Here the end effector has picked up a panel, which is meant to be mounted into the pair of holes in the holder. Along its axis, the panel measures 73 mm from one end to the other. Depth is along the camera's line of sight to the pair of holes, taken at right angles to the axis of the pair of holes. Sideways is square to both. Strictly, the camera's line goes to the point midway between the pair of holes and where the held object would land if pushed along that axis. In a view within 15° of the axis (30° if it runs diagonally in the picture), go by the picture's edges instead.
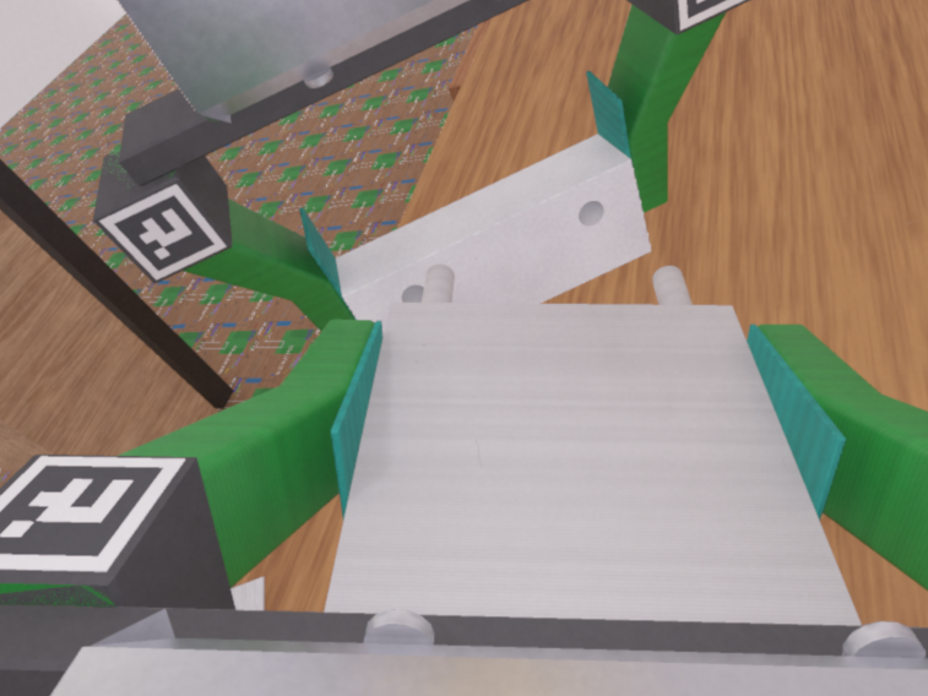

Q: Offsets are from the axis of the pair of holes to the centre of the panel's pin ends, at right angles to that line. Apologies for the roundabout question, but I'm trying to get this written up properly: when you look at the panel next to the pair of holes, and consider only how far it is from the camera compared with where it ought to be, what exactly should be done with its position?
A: Move it farther from the camera
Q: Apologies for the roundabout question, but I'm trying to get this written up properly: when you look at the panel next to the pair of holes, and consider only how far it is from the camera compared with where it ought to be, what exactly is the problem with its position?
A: It's too close to the camera
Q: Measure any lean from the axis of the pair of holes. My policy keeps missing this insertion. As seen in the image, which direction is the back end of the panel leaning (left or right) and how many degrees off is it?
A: Left, 17 degrees
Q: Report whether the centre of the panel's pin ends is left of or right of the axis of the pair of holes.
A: right
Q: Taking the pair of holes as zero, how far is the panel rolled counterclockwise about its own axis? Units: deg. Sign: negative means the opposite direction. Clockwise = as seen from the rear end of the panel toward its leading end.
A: -19
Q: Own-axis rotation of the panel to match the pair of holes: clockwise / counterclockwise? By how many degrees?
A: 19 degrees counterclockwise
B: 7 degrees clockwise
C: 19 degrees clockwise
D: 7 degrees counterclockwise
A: A
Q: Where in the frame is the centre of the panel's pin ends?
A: (553, 275)
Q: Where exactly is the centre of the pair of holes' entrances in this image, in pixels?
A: (502, 255)
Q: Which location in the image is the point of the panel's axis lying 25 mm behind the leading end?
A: (560, 362)
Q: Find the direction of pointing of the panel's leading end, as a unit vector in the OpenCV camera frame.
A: [0.03, -0.68, 0.73]
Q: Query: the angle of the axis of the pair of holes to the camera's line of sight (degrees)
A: 31
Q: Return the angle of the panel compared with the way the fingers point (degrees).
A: 14
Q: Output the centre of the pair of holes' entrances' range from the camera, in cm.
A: 15.0 cm
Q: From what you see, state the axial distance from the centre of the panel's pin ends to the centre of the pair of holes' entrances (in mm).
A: 22
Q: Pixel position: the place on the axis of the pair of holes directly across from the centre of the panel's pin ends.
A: (533, 304)
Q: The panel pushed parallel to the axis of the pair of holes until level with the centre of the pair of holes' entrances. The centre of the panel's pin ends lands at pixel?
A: (519, 228)
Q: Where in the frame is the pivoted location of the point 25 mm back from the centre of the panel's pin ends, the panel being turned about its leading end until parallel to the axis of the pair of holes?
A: (603, 346)
